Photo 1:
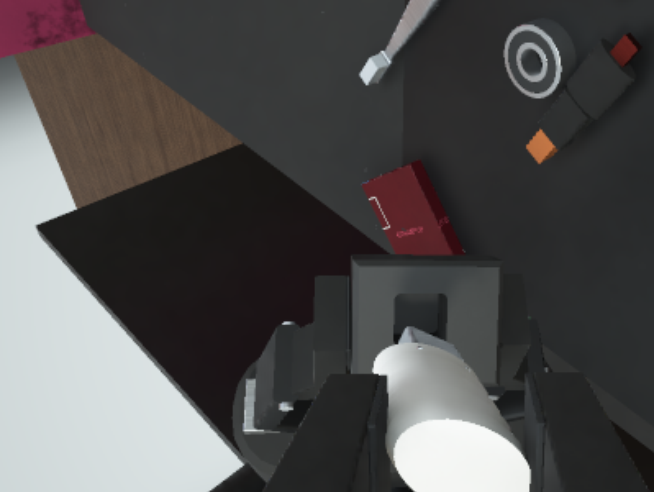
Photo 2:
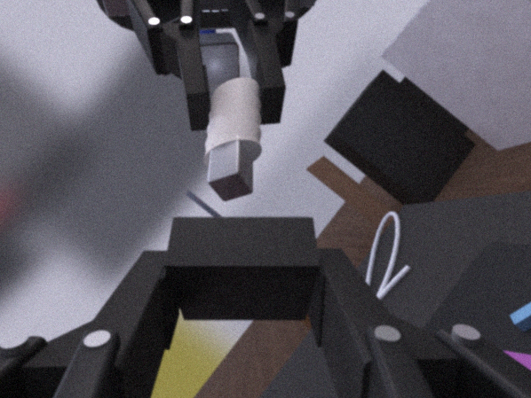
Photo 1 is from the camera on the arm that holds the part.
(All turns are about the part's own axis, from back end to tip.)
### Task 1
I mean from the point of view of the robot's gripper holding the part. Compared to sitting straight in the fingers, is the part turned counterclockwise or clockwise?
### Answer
Clockwise

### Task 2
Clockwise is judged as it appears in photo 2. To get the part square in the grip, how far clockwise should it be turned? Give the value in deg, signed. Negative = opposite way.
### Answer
27

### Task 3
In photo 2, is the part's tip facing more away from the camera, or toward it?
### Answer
Toward

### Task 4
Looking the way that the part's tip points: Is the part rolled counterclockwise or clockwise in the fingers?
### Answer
Clockwise

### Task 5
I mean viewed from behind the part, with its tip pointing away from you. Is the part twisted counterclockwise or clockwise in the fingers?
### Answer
Clockwise
